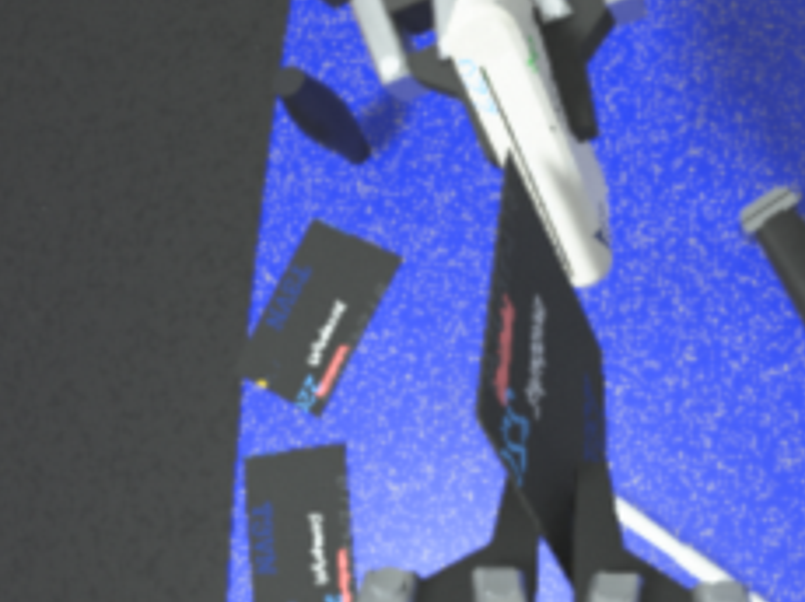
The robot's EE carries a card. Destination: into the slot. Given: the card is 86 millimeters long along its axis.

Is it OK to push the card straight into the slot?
Not yet. Move the card 6.4 mm left and 14.0 mm to the near side. Then slide it straight in.
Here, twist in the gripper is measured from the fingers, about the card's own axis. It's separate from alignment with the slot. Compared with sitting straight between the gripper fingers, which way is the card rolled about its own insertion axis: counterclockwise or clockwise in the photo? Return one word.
counterclockwise
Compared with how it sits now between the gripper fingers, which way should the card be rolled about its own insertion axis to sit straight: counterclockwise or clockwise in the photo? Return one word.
clockwise
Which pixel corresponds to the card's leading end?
(558, 255)
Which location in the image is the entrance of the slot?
(530, 177)
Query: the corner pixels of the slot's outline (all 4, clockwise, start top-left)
(479, 71), (485, 69), (575, 274), (570, 275)
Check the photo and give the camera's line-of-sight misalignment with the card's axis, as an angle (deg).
30°
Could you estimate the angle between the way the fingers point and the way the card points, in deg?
1°
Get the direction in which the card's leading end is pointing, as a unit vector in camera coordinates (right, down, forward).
[0.06, -0.69, 0.72]
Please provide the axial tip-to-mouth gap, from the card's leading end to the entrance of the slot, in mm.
8.8 mm
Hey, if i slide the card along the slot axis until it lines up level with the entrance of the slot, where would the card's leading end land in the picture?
(558, 235)
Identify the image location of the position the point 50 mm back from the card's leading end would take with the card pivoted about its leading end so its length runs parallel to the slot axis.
(555, 401)
